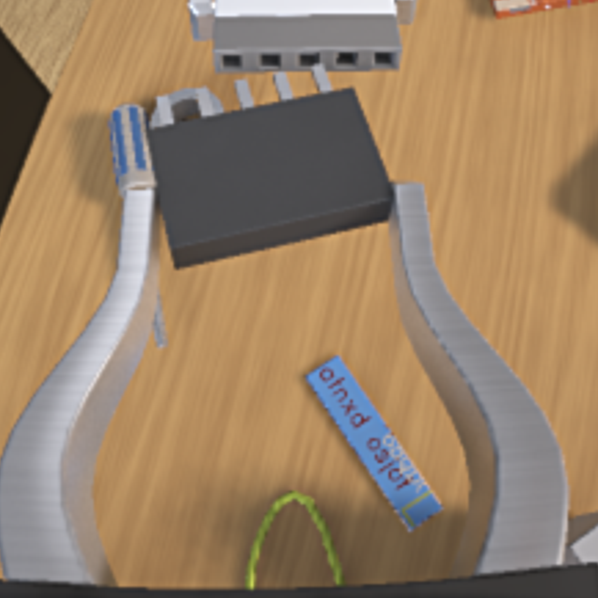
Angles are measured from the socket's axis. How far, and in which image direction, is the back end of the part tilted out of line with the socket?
13.1° to the right

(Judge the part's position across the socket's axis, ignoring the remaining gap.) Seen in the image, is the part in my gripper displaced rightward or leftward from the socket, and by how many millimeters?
Leftward, 14 mm

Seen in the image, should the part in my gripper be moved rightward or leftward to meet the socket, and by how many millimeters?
Rightward, 14 mm

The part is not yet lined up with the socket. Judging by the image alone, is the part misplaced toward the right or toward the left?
Toward the left

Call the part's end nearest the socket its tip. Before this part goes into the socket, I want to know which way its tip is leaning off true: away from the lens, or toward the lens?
Toward the lens

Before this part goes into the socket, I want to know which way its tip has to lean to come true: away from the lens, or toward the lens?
Away from the lens

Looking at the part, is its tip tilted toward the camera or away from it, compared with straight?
toward

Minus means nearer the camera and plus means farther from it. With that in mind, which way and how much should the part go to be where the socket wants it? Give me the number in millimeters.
+2 mm

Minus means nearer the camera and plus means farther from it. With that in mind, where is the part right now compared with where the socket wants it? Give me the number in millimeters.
-2 mm

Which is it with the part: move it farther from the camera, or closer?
Move it farther from the camera, 2 mm.
